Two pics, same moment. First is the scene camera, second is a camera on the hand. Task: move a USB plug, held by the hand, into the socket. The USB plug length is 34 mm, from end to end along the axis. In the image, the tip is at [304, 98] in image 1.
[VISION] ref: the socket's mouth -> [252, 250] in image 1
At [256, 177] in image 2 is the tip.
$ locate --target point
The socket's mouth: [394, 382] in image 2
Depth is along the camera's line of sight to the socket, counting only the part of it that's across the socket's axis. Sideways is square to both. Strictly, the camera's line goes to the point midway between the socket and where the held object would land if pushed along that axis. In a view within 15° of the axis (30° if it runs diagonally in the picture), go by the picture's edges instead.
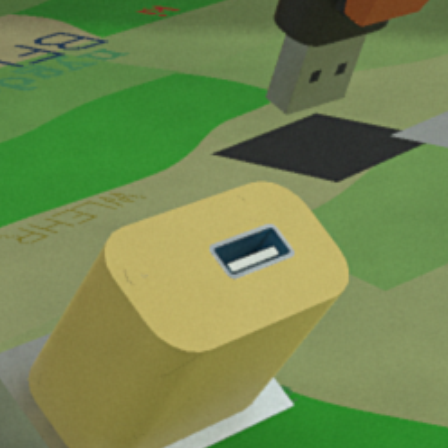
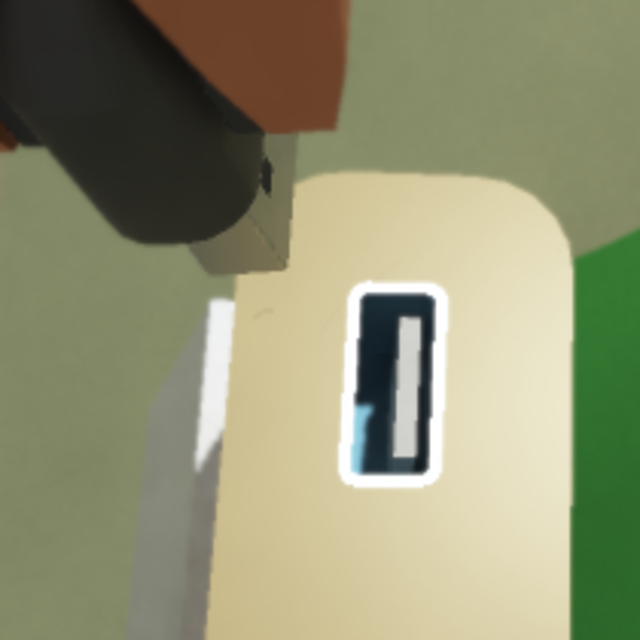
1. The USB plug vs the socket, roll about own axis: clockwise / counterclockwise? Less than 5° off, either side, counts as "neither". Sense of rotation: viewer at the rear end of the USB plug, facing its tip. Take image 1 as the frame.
neither

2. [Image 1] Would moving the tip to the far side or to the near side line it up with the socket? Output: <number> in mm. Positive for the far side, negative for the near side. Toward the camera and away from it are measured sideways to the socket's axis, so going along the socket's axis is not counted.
-8.0

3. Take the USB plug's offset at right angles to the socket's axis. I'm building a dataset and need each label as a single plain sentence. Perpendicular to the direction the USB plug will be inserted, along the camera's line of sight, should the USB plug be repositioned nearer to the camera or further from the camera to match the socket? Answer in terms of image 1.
It should be repositioned nearer to the camera.

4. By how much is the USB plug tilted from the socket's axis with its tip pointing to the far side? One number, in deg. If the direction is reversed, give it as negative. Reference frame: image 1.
-7
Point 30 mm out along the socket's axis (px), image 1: [348, 116]
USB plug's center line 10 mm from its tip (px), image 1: [326, 36]
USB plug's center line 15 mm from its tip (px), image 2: [177, 57]
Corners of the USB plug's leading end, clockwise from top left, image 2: [225, 86], [303, 81], [288, 272], [207, 278]
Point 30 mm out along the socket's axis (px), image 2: [425, 200]
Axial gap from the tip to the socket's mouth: 21.8 mm
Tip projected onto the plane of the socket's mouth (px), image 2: [255, 312]
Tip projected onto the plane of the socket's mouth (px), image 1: [239, 195]
